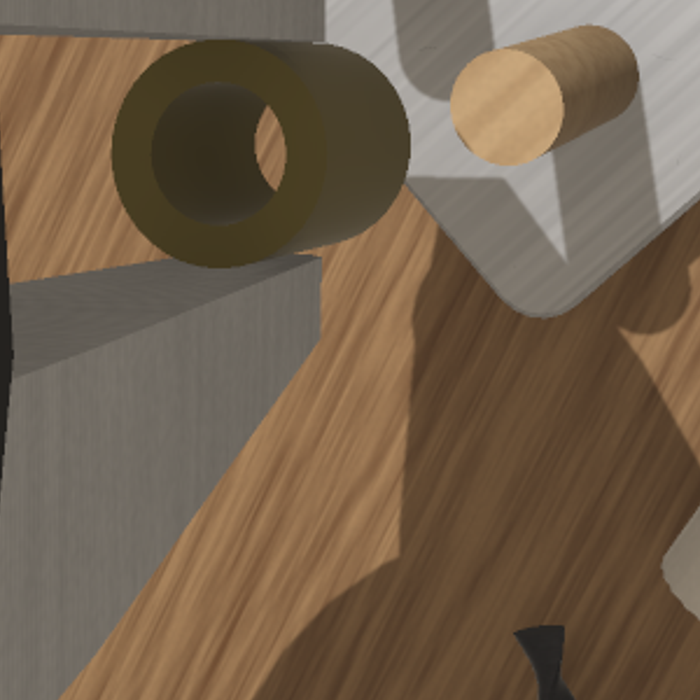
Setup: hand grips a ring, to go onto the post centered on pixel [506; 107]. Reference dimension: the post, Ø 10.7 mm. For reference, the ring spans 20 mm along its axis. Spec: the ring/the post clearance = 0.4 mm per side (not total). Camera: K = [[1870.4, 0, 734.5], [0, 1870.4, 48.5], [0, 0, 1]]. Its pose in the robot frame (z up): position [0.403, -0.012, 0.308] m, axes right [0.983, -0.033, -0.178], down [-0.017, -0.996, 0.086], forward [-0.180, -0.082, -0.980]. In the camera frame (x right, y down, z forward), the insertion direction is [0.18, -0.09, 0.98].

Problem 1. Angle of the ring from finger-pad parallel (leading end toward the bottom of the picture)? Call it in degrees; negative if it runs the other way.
0
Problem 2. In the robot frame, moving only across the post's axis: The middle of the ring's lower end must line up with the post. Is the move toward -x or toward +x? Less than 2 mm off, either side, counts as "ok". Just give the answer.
+x
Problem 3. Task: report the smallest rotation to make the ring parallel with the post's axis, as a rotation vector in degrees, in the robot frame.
[6, -1, 0]
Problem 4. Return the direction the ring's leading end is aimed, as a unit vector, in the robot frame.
[-0.02, -0.10, -1.00]
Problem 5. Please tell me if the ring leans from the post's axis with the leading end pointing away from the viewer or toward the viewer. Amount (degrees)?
away, 3 degrees
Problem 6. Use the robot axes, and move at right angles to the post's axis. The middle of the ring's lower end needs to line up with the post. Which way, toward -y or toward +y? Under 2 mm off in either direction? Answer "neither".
+y
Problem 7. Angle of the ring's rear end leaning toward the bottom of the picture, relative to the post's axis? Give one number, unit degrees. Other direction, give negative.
-5
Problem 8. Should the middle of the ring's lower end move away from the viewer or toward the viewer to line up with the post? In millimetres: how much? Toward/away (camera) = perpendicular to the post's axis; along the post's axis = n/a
toward, 17.5 mm
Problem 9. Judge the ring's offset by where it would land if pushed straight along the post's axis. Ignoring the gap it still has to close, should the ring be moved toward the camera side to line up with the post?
Yes
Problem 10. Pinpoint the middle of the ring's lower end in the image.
(315, 144)
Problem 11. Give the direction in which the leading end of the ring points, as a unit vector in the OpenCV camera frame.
[0.16, 0.01, 0.99]
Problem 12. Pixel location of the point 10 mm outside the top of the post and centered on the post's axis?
(471, 121)
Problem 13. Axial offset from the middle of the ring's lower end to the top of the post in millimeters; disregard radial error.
2.5 mm
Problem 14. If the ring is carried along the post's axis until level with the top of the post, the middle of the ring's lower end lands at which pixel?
(325, 140)
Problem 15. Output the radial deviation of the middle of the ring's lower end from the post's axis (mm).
17.8 mm
